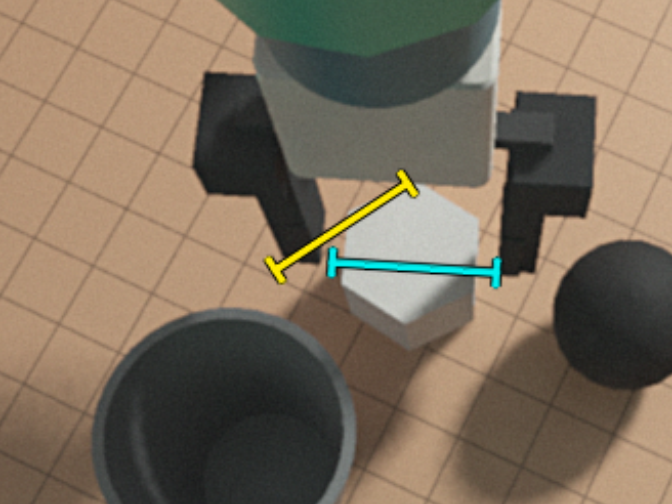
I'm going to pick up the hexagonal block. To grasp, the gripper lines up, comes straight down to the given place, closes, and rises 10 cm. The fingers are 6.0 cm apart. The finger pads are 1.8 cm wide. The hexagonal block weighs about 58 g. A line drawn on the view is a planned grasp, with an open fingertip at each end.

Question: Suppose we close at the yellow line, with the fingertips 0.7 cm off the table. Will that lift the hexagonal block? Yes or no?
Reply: No
